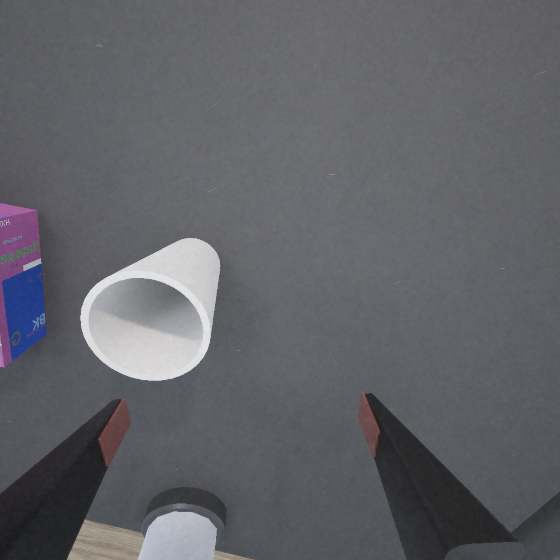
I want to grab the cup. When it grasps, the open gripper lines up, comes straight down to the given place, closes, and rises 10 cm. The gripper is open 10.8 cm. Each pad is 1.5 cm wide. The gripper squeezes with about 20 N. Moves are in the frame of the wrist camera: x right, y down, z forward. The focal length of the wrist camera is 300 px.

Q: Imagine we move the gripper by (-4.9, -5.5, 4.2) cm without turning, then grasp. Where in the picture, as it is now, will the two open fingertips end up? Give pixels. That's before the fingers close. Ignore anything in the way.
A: (82, 288) and (262, 286)

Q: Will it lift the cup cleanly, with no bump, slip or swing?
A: Yes.

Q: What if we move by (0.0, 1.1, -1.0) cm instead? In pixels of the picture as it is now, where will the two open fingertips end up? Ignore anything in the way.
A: (117, 446) and (365, 439)

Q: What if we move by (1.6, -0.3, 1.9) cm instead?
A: (177, 389) and (380, 384)

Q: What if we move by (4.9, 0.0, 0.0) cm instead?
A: (235, 410) and (462, 404)
